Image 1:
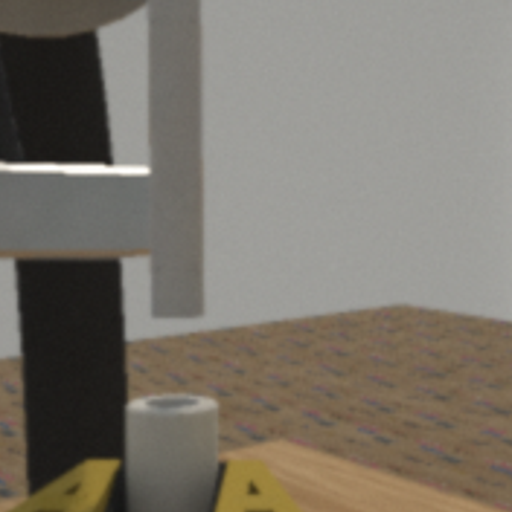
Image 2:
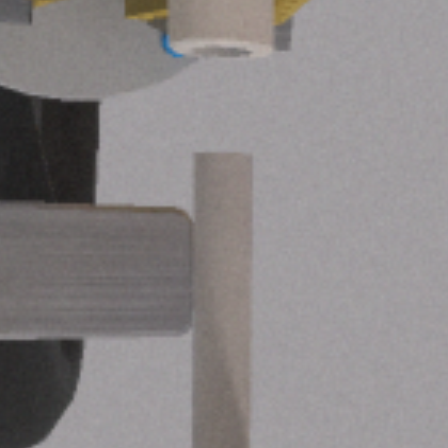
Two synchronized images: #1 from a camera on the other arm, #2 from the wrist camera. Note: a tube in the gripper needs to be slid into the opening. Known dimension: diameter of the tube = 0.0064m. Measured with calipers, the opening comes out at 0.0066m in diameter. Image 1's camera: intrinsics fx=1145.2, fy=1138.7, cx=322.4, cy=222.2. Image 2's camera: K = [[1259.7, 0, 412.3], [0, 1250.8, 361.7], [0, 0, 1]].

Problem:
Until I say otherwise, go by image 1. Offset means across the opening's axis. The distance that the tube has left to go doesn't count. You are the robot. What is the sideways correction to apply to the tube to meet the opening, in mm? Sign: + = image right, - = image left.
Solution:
-0.7 mm
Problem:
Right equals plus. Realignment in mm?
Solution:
-0.7 mm
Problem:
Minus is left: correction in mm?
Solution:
-0.7 mm
